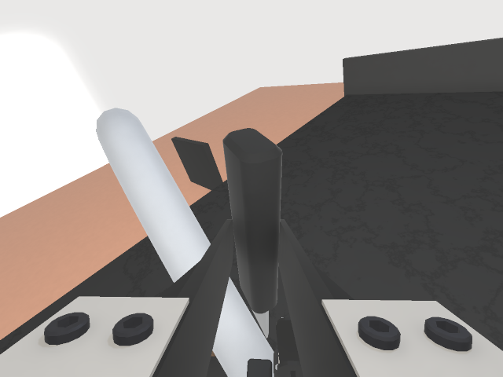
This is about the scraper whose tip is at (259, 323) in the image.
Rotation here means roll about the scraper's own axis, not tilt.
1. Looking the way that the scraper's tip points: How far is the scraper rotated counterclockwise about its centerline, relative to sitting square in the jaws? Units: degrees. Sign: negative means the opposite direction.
27
